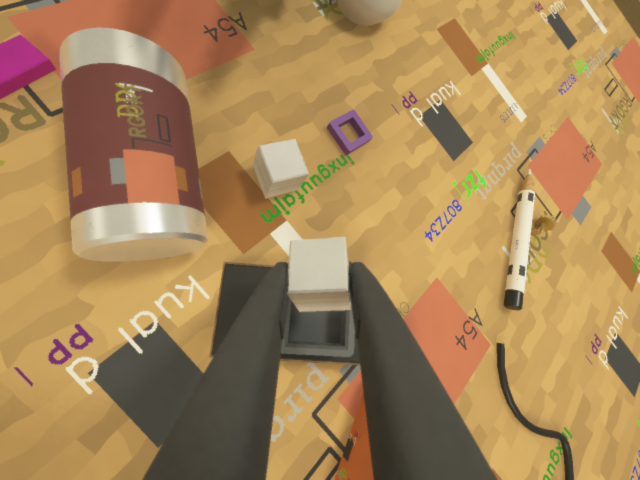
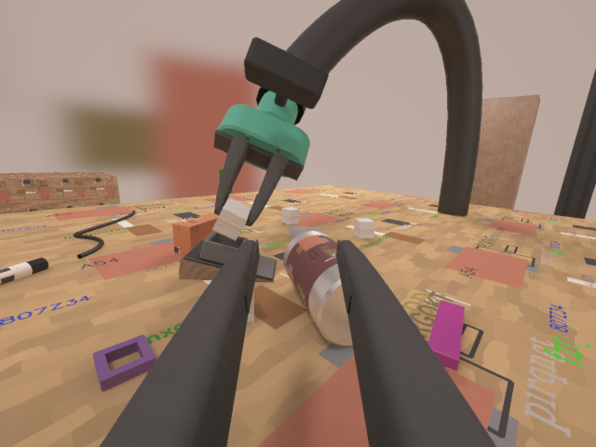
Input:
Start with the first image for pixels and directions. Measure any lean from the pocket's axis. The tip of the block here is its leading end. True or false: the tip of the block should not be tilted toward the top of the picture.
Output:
False

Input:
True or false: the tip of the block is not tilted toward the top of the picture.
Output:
True

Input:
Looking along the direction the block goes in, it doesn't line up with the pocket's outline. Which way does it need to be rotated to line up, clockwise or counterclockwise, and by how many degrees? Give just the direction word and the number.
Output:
clockwise 3.9

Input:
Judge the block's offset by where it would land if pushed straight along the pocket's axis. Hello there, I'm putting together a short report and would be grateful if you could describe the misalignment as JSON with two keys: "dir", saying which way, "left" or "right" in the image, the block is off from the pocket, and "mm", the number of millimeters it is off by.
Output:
{"dir": "right", "mm": 1.3}

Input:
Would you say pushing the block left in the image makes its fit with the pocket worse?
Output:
No

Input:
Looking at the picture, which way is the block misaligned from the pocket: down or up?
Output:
Up

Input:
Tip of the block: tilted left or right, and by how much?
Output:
Right by 13.9°

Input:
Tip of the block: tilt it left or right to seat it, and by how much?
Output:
Left by 13.9°

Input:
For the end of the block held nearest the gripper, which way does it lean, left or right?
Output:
left
